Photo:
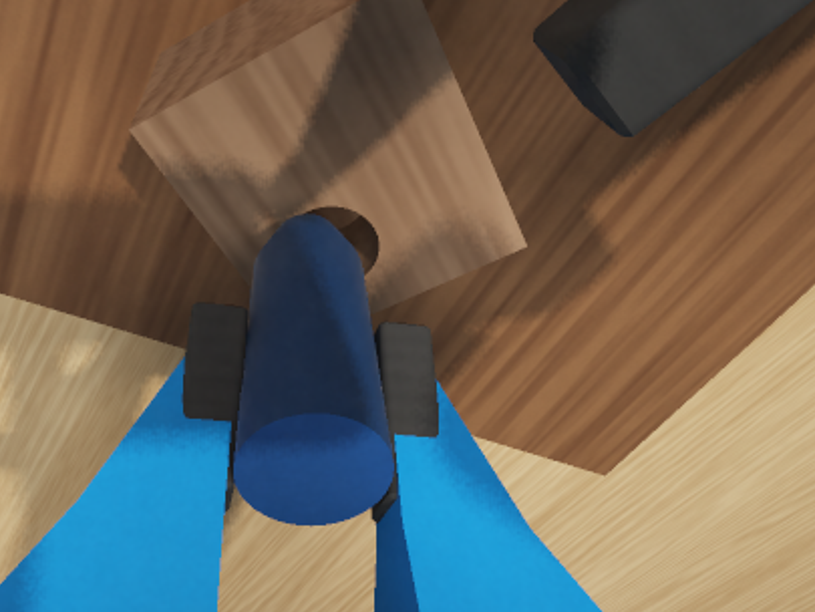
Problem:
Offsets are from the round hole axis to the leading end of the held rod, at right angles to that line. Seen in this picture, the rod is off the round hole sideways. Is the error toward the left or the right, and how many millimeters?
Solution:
Toward the left, 3.9 mm
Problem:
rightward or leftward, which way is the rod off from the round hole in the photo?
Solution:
leftward
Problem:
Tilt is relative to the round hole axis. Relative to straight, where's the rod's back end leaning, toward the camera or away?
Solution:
It's leaning toward the camera.
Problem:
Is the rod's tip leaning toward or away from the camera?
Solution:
It's leaning away from the camera.
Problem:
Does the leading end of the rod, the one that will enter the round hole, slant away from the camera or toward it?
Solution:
away
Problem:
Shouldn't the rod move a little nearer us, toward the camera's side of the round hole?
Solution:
No
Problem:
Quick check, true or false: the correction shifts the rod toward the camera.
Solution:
False
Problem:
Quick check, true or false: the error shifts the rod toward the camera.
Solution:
True
